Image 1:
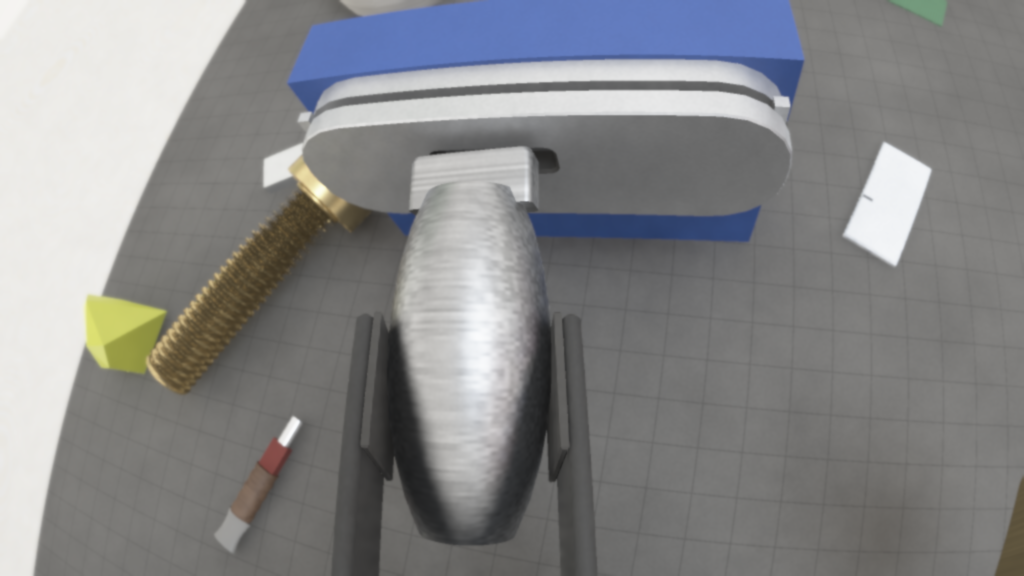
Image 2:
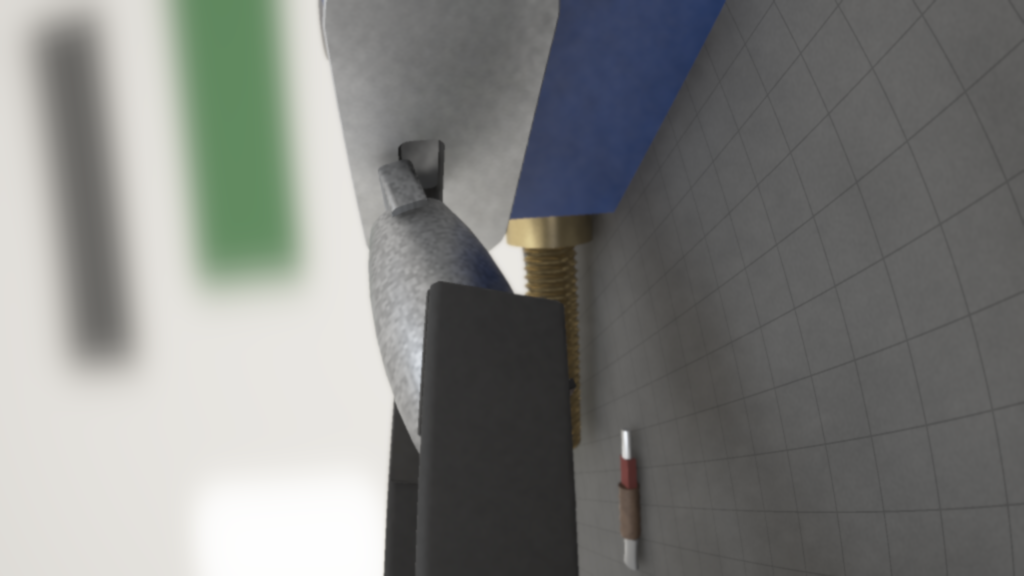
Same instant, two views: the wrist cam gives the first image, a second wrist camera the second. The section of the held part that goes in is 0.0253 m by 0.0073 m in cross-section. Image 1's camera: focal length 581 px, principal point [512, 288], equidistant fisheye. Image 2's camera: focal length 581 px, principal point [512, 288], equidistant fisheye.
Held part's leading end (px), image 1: [474, 157]
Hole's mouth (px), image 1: [493, 161]
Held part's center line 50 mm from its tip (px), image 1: [468, 411]
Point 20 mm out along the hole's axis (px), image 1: [479, 247]
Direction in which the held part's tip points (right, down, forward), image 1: [0.01, -0.99, 0.16]
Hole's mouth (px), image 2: [421, 178]
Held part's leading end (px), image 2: [398, 195]
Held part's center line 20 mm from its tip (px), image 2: [427, 272]
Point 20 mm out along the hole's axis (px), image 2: [430, 260]
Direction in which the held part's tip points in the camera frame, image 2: [-0.38, -0.85, 0.37]
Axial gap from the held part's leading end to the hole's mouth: 2.5 mm
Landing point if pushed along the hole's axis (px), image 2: [398, 186]
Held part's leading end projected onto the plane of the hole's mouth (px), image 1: [476, 147]
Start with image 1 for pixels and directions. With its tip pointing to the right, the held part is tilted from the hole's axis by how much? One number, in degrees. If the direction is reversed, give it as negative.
-8
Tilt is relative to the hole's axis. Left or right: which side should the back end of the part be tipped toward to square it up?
Left
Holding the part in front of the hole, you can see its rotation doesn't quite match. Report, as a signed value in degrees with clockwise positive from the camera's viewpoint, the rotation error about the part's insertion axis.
-2 degrees
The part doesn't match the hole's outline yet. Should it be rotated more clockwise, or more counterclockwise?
It should be rotated more clockwise.
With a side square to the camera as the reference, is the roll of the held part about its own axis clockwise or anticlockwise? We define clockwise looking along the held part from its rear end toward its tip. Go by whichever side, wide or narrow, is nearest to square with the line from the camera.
Anticlockwise
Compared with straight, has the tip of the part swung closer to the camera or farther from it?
closer
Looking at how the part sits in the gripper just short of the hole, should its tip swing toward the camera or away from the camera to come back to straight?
Its tip should swing 11° away from the camera.
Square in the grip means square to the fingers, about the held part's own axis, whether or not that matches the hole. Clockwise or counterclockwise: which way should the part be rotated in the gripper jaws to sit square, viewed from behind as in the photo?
Clockwise
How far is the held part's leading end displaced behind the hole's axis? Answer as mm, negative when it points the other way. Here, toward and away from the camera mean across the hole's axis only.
-4.2
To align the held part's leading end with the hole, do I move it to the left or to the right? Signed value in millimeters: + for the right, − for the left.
4.0
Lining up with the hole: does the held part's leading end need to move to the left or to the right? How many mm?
Right, 4.0 mm
